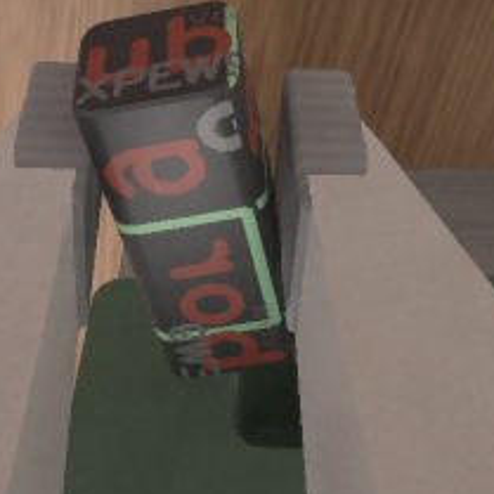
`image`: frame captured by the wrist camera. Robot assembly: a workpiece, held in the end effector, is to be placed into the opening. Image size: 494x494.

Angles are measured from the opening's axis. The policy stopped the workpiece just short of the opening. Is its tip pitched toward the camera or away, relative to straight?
Its tip is pitched away from the camera.

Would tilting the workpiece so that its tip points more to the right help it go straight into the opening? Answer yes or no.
no

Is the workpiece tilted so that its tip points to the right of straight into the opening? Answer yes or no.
yes

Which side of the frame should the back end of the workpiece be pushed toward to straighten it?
Right

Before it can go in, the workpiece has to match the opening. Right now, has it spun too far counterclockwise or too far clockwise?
counterclockwise

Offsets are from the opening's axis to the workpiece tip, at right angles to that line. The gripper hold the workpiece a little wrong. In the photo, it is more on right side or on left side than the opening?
Left side

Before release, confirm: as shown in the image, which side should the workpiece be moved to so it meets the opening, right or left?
Right
